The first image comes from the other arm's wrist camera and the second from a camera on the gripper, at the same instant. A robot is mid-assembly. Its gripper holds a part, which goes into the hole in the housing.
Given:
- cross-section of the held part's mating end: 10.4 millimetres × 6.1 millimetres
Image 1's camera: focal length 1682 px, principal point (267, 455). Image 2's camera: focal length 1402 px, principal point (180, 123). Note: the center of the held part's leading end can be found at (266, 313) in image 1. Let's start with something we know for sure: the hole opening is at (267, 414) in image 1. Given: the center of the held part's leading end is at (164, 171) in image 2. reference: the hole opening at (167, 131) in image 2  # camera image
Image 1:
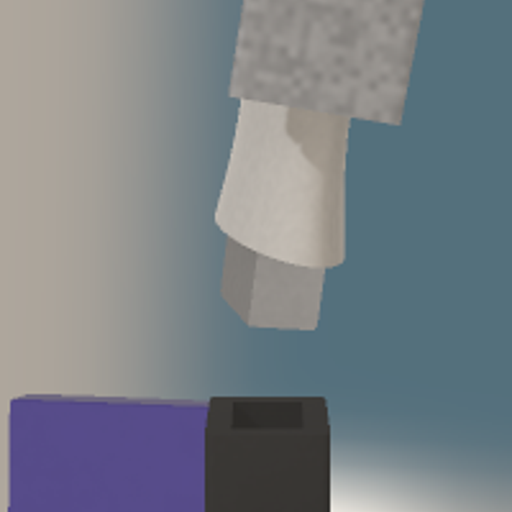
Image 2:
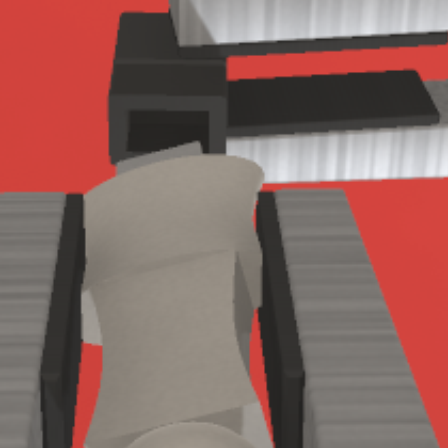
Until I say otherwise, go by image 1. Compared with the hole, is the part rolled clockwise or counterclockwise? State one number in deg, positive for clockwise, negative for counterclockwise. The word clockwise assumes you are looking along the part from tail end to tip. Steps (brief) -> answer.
Across its tip, its midline runs from (235, 311) to (298, 315)
Matched to the hole, that would run from (234, 309) to (299, 317)
So it's rolled about 15° counterclockwise
=> -15

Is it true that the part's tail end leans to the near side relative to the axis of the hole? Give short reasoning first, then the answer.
Tip at (266, 313)
10 mm back along its center line: (281, 200)
If it were straight, that would be at (266, 198)
The difference has a component of 0.8 px to the near side
At about 1.2 px/mm, that's 0.8 / 1.2 = 0.7 mm
Its tail end leans asin(0.7 / 10) = 4° that way, so its tip points to the far side
=> Yes

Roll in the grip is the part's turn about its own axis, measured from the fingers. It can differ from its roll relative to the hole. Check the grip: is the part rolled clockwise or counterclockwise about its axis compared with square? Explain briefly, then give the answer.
Across its tip, its midline runs from (235, 311) to (298, 315)
Square in the fingers, that would run from (234, 309) to (299, 317)
So it's rolled about 15° counterclockwise
=> Counterclockwise

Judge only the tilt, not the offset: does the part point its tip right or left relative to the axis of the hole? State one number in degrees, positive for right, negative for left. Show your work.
Tip at (266, 313)
10 mm back along its center line: (281, 200)
If it were straight, that would be at (266, 198)
The difference has a component of 14.8 px right
At about 11.61 px/mm, that's 14.8 / 11.61 = 1.3 mm
Its tail end leans asin(1.3 / 10) = 7° that way, so its tip points left
=> -7

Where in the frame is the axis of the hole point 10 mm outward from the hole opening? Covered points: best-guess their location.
(267, 303)

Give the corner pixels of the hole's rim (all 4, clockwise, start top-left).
(233, 401), (302, 401), (304, 428), (230, 428)

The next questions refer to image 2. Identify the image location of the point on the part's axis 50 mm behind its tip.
(180, 418)

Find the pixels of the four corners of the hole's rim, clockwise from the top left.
(125, 109), (209, 111), (209, 153), (126, 151)

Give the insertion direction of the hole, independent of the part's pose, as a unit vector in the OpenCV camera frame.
[0.03, -0.53, 0.85]

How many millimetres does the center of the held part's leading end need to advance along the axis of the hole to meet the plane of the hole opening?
9.1 mm

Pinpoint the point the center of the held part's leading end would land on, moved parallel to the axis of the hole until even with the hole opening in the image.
(167, 132)

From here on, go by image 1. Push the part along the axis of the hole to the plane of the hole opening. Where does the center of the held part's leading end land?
(266, 414)
